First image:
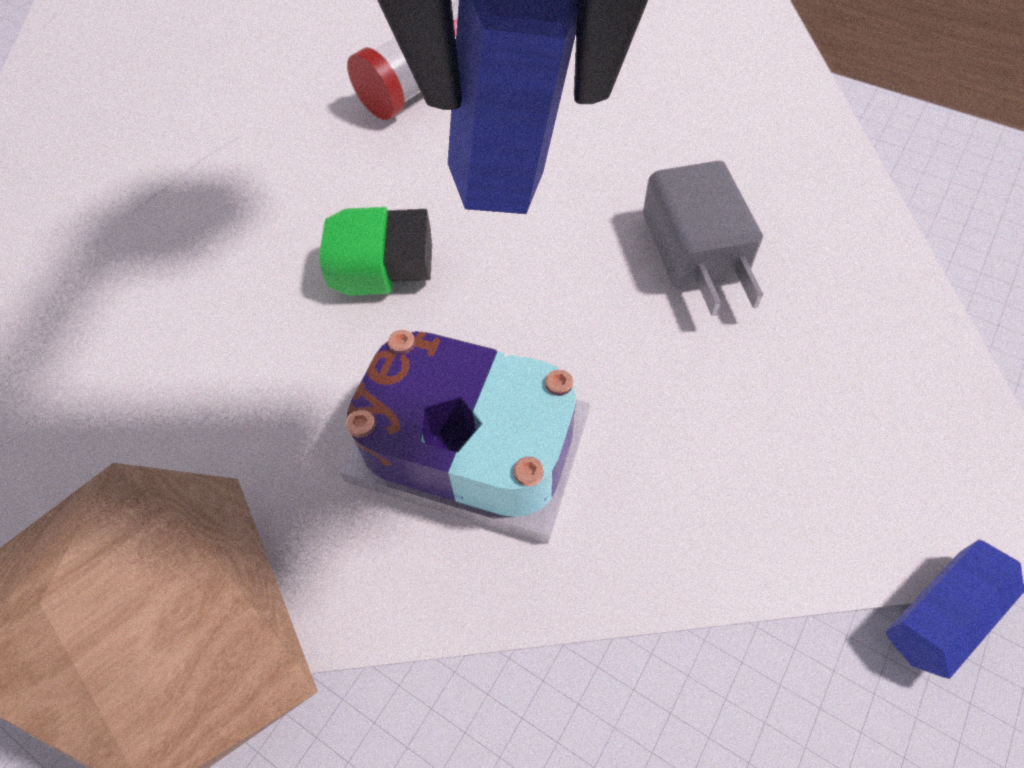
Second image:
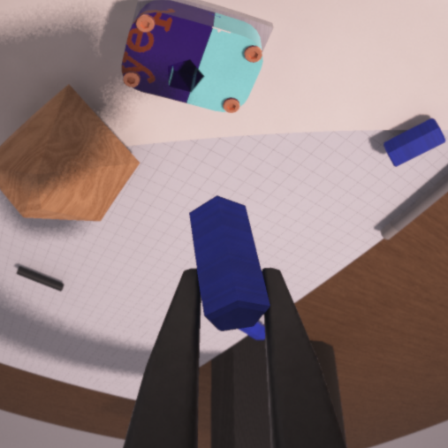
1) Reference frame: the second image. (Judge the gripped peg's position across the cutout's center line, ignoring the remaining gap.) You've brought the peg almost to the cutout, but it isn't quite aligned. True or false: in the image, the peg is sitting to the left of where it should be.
False
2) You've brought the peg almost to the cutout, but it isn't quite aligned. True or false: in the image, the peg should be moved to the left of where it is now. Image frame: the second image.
True
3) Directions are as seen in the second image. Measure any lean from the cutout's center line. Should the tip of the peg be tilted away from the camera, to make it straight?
Yes
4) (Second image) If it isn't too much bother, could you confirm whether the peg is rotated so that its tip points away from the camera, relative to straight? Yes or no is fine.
No
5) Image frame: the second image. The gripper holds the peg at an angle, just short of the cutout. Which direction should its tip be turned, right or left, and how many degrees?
Right, 10 degrees
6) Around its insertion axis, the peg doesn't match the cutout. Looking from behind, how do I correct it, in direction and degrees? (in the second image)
Clockwise by 19°
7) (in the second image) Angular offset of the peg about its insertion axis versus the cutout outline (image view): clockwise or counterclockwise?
counterclockwise
